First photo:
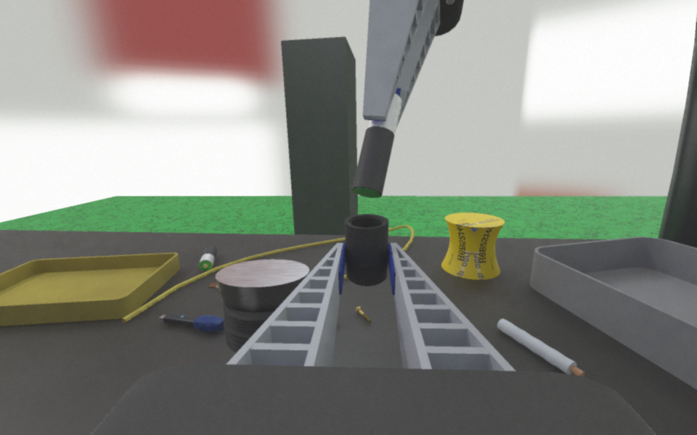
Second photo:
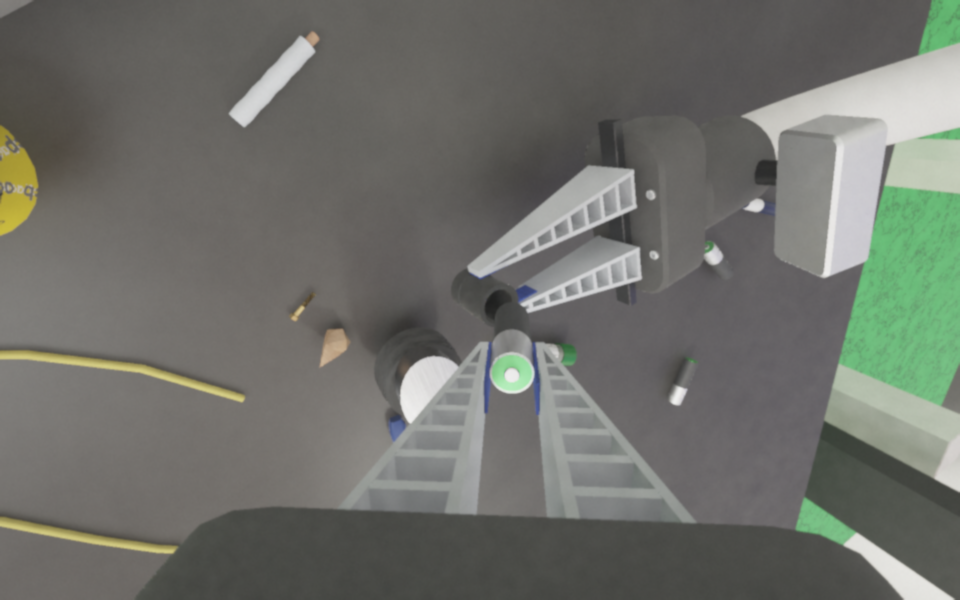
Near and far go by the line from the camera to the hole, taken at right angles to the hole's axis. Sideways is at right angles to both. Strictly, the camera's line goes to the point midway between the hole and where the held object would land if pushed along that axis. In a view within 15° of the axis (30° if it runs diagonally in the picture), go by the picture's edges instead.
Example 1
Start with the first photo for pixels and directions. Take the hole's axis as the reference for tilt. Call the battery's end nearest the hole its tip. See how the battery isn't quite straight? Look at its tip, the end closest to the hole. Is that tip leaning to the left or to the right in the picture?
Left
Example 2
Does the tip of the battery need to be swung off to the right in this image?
Yes.
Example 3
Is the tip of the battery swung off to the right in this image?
No.
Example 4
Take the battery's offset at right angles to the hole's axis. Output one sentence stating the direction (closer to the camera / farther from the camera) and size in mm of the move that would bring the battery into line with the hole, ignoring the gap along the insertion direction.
Move it 2.3 mm closer to the camera.
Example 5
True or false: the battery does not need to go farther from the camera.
True
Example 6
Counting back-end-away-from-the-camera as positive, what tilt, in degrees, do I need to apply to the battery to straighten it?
-33 degrees
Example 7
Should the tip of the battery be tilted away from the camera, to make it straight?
Yes
